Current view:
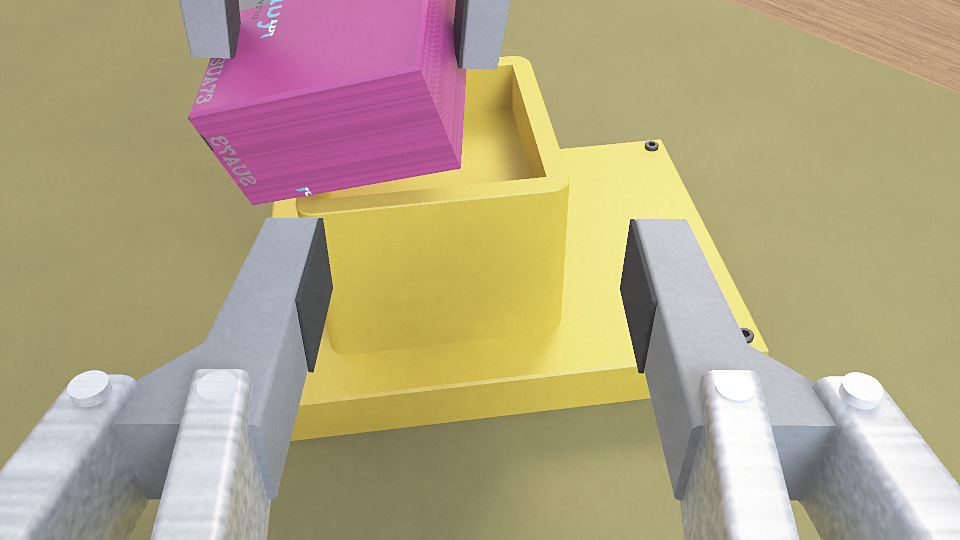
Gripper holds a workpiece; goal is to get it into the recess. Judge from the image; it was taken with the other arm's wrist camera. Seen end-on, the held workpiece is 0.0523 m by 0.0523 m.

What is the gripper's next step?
Tilt the workpiece's top 15° right and 6° away from the camera, pivoting on its lower end. Roll it 10° counterclockwise, as seen from its top. Shift the workpiece 15.0 mm right and 12.4 mm away from the camera. Then slide it straight in.
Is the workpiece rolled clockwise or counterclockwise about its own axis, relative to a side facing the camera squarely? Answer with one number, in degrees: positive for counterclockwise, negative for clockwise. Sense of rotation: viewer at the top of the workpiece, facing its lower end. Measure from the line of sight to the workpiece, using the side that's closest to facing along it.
-24
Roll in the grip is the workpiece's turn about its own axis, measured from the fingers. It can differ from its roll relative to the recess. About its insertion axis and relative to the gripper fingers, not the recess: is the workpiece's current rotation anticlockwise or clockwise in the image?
clockwise
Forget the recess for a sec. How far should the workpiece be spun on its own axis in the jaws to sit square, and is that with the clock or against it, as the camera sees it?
8 degrees against the clock
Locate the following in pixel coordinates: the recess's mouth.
[425, 125]
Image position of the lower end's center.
[367, 114]
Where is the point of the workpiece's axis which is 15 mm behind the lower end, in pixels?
[344, 68]
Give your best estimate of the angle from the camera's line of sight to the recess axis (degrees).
57
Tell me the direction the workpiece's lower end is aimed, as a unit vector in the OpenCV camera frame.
[0.26, 0.59, 0.76]
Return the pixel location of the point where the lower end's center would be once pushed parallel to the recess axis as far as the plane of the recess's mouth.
[373, 156]
